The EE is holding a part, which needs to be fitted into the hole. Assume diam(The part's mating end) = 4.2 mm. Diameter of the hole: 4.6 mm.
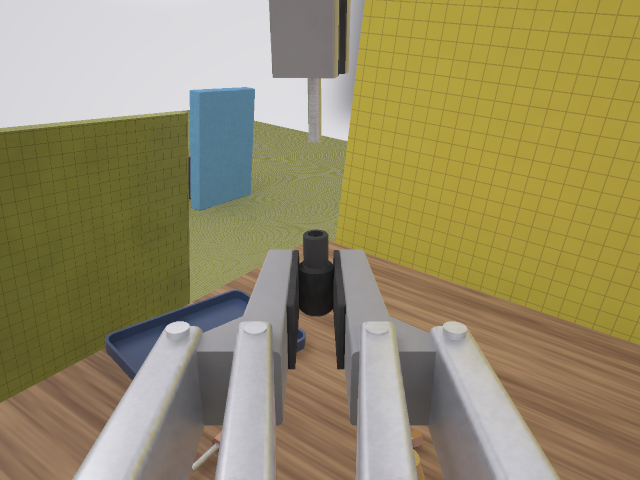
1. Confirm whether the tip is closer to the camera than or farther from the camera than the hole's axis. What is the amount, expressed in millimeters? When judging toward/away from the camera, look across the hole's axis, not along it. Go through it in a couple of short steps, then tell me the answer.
Tip at (315, 141), hole at (315, 233)
Gap along the axis ≈ 19.6 mm
Pushed straight in, it lands at (315, 200)
Its miss has a component of 33.4 px farther from the camera
Scale that way ≈ 1.09 px/mm
Offset = 33.4 / 1.09 = 30.6 mm
Answer: farther, 30.6 mm
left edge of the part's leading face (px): (308, 141)
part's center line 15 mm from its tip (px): (314, 91)
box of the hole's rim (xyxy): [307, 230, 323, 236]
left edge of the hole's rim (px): (307, 233)
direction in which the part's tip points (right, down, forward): [0.01, 0.92, 0.39]
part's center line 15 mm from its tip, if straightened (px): (314, 91)
